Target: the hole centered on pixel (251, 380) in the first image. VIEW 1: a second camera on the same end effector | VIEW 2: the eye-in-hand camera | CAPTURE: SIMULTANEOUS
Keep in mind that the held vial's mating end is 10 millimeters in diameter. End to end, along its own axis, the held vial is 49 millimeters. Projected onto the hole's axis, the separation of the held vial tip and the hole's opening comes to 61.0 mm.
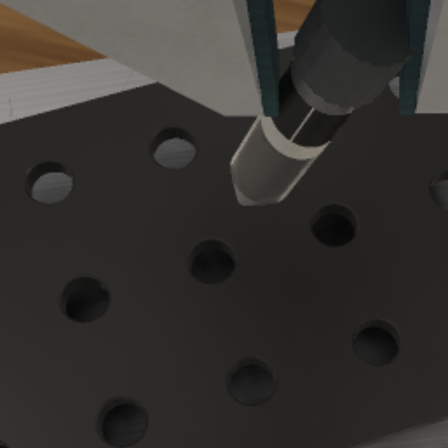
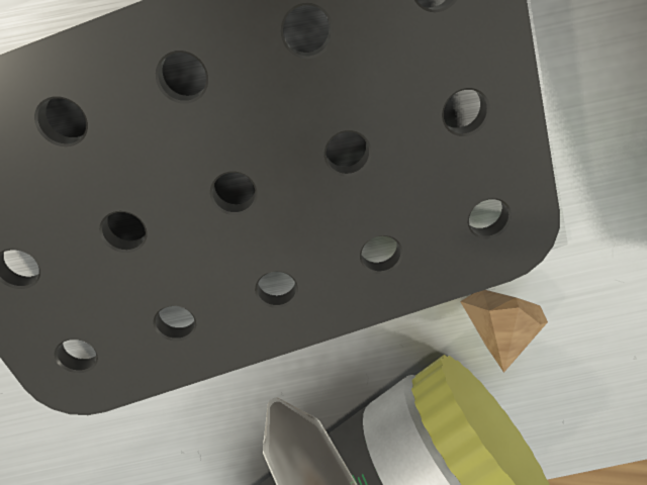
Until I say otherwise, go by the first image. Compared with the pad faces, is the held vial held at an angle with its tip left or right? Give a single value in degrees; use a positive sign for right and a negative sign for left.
-23
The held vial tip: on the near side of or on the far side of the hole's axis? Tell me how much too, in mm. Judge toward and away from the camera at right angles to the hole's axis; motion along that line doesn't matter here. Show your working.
The first image: tip at x=244, y=198, hole at x=251, y=380
The second image: tip at x=274, y=403, hole at x=276, y=289
Let g be the gap along the axis, d the offset away from the first image's camera, and s the offset to the right in the first image
s ≈ 1.2 mm
In the first image it looks 29.6 mm out along the axis: 0.25 g + 0.97 d - 0.01 s = 29.6
In the second image it looks 19.1 mm out along the axis: 0.52 g - 0.85 d - 0.1 s = 19.1
Solving: g = 61.1 mm, d = 14.8 mm
Answer: Far side, 14.8 mm
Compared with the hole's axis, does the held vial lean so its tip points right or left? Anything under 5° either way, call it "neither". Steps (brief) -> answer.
Tip at x=244, y=198
30 mm back along its center line: x=311, y=102
If it were straight, that would be at x=237, y=95
The difference has a component of 73.7 px right
At about 7.59 px/mm, that's 73.7 / 7.59 = 9.7 mm
Its tail end leans asin(9.7 / 30) = 19° that way, so its tip points left
Answer: Left
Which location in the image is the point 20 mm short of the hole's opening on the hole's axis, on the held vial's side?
x=249, y=355
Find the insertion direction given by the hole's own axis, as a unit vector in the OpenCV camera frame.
[-0.06, 0.21, 0.98]
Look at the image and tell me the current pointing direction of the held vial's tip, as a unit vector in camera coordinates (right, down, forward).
[-0.38, 0.20, 0.90]
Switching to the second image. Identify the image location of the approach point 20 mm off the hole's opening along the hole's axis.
x=276, y=332
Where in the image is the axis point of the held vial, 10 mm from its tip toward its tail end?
x=295, y=445
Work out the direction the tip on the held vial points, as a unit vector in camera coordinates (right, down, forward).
[-0.40, -0.41, 0.82]
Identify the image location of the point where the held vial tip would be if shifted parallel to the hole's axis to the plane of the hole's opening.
x=274, y=242
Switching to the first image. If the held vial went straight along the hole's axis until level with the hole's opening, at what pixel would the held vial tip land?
x=252, y=318
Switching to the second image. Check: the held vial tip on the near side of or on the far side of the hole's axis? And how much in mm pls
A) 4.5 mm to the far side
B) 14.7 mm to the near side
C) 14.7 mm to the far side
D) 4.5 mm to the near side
B
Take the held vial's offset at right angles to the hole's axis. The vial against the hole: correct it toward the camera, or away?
away
